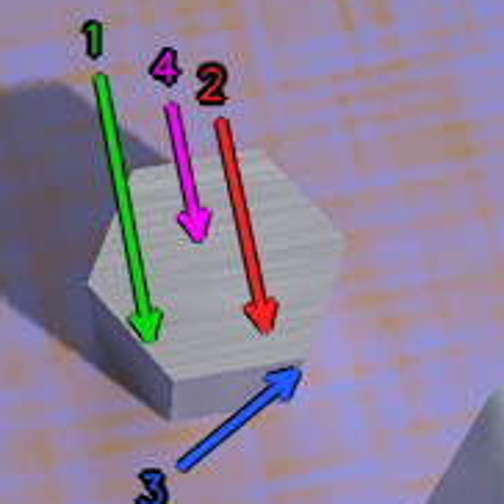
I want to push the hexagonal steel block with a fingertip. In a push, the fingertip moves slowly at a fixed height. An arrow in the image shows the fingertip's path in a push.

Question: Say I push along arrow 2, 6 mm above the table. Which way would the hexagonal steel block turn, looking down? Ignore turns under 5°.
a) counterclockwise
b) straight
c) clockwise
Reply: c
